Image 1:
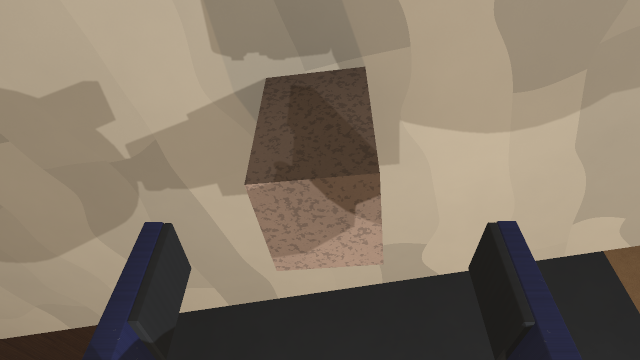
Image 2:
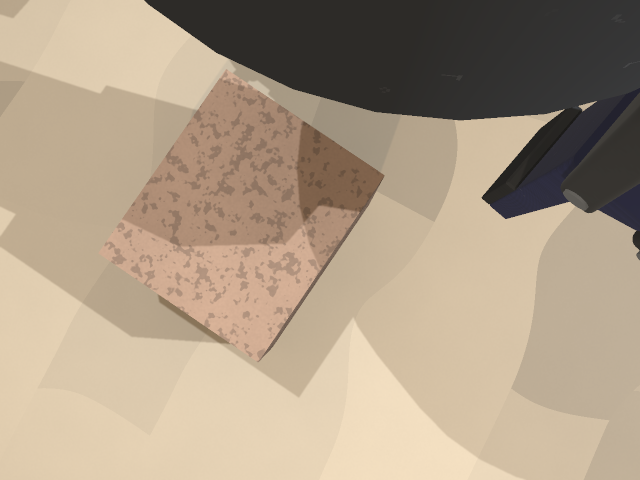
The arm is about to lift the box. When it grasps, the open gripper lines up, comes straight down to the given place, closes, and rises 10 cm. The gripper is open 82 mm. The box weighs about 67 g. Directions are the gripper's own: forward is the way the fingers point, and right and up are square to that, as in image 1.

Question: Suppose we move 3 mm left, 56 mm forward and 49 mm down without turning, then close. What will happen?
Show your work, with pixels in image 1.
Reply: Open fingertips: (233, 210) and (410, 210)
Their height above the table: 69 mm
Way in: clear.
The fingers overlap it by 12 mm from their tips.
Width at the pads: 55 mm
Once gripped, the pads press on it about 5° from head-on.
Weight: about 67 g
Center of mass: (322, 166), 2 mm horizontally from the middle of where it's gripped
The pads can hold that.
Answer: It's held firmly, and lifts cleanly.

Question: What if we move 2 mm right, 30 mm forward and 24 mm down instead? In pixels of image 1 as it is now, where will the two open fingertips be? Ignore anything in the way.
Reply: (223, 217) and (442, 216)

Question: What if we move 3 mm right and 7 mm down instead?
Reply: (200, 260) and (482, 259)
